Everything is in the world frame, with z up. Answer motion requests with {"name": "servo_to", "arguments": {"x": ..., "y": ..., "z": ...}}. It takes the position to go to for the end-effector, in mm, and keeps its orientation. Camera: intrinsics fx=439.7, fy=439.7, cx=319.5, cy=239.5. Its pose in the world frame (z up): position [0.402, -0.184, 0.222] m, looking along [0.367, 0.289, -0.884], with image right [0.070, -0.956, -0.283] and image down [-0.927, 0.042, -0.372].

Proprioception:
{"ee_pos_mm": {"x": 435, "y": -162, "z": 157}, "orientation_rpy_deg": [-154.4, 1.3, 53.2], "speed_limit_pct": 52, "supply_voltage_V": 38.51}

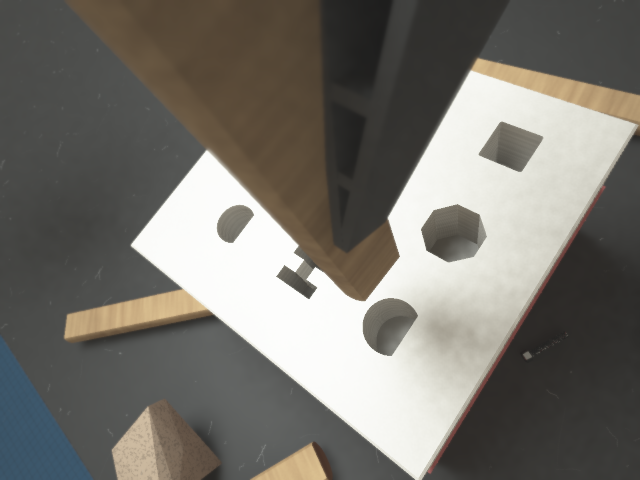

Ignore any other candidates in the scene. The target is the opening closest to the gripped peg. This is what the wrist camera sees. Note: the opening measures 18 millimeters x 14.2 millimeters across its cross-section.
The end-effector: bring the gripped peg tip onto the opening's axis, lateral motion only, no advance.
{"name": "servo_to", "arguments": {"x": 426, "y": -164, "z": 157}}
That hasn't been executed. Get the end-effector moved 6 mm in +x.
{"name": "servo_to", "arguments": {"x": 441, "y": -162, "z": 157}}
